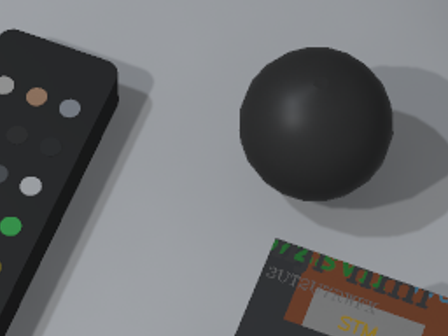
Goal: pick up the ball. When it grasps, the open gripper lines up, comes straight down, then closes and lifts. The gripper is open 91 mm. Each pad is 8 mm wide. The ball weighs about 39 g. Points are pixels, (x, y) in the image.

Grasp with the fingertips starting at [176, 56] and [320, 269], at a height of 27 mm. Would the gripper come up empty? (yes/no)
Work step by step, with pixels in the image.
Way in: clear.
The fingers overlap it by 7 mm from their tips.
They only catch its edge, so the first finger pushes it aside.
Answer: yes
